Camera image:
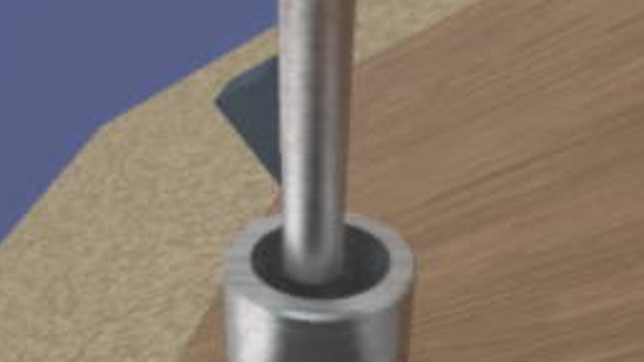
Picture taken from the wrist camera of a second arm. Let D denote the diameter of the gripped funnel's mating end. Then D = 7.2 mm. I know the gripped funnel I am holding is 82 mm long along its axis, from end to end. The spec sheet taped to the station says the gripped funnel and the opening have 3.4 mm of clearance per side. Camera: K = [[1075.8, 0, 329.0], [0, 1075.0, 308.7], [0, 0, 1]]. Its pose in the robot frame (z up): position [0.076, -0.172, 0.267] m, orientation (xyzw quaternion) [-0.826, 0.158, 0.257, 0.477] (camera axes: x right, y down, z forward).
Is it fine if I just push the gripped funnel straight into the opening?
Yes. It's lined up and straight, so slide it straight in.
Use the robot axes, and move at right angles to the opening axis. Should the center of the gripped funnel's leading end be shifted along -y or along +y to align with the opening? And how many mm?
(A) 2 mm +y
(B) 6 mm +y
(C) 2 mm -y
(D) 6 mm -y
A
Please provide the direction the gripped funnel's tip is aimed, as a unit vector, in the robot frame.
[-0.59, 0.13, -0.80]
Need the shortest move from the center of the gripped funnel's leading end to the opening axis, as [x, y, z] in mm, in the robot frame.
[0.7, 1.7, -0.3]
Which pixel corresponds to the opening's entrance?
[320, 258]
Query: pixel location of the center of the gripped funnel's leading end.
[313, 266]
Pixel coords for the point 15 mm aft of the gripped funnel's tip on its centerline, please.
[315, 129]
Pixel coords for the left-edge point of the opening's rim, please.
[249, 256]
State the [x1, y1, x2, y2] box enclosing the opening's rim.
[249, 220, 391, 300]
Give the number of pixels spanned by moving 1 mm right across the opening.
10.1
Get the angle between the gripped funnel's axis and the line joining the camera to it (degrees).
55.2
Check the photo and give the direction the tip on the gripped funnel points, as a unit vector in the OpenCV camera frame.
[-0.02, 0.80, 0.60]
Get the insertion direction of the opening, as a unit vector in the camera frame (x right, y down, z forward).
[-0.03, 0.80, 0.60]
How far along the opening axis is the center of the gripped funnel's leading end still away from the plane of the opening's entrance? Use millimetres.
0 mm
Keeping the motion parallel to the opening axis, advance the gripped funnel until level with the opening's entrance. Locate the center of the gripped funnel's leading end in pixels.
[313, 268]
